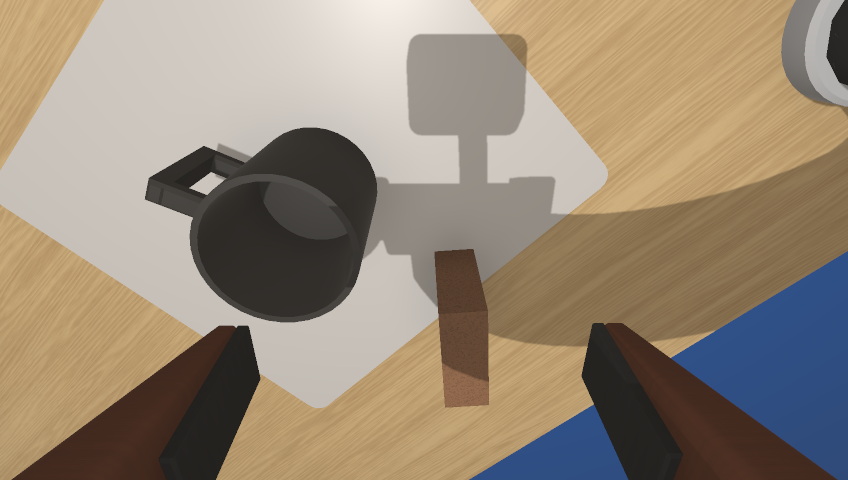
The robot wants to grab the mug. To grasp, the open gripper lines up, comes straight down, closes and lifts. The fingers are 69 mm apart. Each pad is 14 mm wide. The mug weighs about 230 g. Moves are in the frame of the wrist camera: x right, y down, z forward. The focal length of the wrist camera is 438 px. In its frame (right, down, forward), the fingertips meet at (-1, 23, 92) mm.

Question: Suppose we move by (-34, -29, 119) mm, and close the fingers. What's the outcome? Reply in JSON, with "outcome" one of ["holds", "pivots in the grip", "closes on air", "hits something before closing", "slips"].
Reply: {"outcome": "holds"}
